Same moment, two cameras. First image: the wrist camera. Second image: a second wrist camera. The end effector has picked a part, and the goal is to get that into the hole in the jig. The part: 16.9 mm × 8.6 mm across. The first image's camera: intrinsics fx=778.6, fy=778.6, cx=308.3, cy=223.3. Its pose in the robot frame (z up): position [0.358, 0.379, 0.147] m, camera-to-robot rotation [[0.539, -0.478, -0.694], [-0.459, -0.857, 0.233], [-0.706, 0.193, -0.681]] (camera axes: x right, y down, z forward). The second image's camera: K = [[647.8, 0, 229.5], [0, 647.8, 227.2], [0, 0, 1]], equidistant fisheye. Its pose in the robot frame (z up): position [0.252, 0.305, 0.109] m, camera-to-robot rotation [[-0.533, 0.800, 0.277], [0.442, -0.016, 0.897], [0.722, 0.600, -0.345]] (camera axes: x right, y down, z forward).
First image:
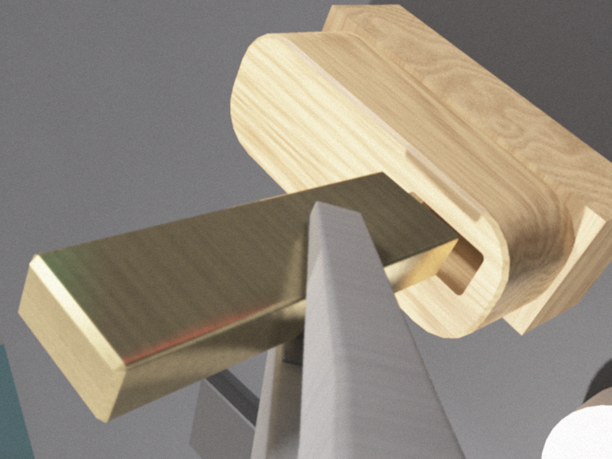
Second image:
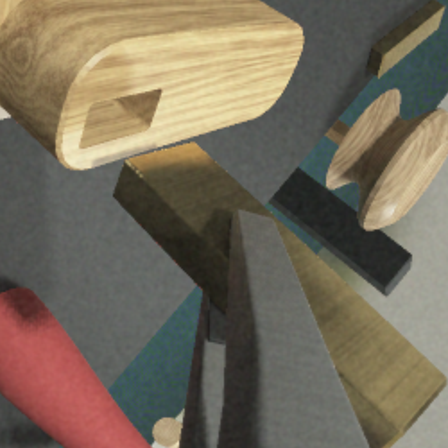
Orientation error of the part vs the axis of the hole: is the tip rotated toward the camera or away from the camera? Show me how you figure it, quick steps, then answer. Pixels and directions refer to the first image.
If it were straight, the part would be seen about 40° from end-on
It's seen about 36° from end-on
Its back end leans 40 - 36 = 4° toward the camera, so its tip points away from the camera
=> away

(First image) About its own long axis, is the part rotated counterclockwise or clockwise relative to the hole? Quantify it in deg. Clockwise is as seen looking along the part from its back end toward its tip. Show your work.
Across its tip, its midline runs from [375, 192] to [445, 253]
Matched to the hole, that would run from [375, 192] to [445, 253]
So it's rolled about 0°
=> 0°

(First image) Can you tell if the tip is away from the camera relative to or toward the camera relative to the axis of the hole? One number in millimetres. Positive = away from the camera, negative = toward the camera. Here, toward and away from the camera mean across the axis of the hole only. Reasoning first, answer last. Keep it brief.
The first image: tip at [409, 222], hole at [434, 243]
The second image: tip at [152, 166], hole at [121, 117]
Let g be the gap along the axis, d the offset away from the first image's camera, and s the offset downward in the first image
s ≈ -4.5 mm
In the first image it looks 2.5 mm out along the axis: 0.62 g + 0.78 d + 0.02 s = 2.5
In the second image it looks 9.5 mm out along the axis: 0.83 g - 0.01 d - 0.56 s = 9.5
Solving: g = 8.4 mm, d = -3.3 mm
=> -3.3

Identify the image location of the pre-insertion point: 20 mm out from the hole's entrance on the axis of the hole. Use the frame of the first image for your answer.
[354, 271]

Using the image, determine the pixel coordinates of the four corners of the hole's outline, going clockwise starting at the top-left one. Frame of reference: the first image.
[410, 188], [486, 257], [459, 298], [388, 230]

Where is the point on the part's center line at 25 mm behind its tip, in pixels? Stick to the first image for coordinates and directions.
[304, 257]

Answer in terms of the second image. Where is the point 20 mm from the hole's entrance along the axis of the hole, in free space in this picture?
[201, 182]

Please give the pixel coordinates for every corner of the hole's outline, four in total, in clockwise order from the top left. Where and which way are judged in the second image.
[90, 103], [163, 87], [149, 130], [77, 150]

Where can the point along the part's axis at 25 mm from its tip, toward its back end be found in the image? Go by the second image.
[249, 261]

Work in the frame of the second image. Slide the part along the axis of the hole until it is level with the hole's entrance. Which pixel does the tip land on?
[121, 140]

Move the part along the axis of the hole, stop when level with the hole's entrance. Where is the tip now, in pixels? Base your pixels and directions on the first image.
[441, 212]

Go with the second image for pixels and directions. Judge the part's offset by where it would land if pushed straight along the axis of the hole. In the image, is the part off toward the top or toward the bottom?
Bottom

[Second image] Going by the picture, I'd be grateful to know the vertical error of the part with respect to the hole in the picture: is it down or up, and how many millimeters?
Down, 3.2 mm

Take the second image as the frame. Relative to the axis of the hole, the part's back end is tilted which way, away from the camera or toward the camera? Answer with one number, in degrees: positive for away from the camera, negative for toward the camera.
-1
